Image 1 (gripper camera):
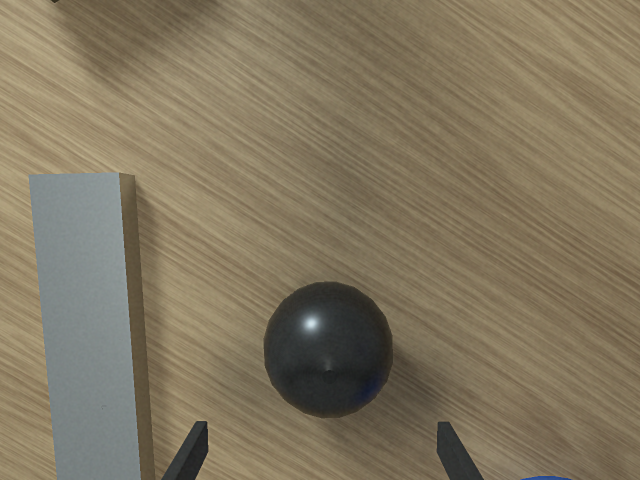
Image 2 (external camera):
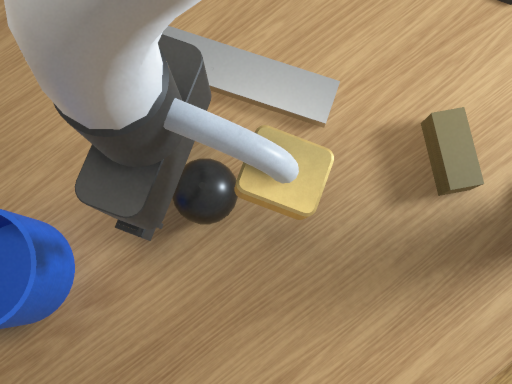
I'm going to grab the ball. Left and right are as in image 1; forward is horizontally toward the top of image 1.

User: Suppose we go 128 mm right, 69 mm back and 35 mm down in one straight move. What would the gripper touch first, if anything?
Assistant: The mug
